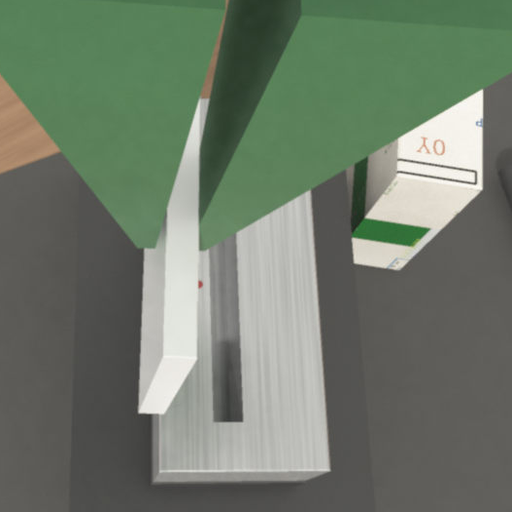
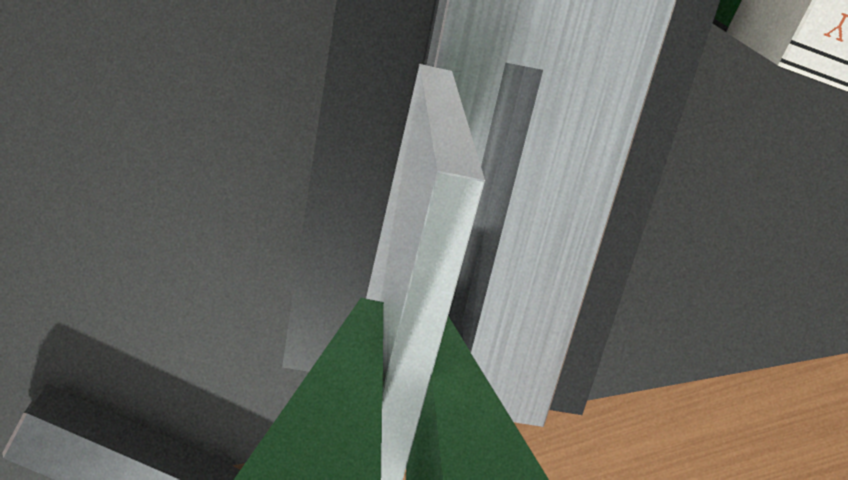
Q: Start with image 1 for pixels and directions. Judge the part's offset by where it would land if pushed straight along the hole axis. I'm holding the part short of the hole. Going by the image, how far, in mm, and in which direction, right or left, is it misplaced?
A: 17.4 mm, left

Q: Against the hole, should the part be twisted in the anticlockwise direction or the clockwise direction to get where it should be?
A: anticlockwise

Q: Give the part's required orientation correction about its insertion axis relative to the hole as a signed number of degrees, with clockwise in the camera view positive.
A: -2°

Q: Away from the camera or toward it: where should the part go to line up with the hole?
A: Away from it

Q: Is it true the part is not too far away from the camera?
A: Yes

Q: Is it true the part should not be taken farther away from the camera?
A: No

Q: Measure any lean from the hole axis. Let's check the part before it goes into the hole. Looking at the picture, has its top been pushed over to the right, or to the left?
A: Right
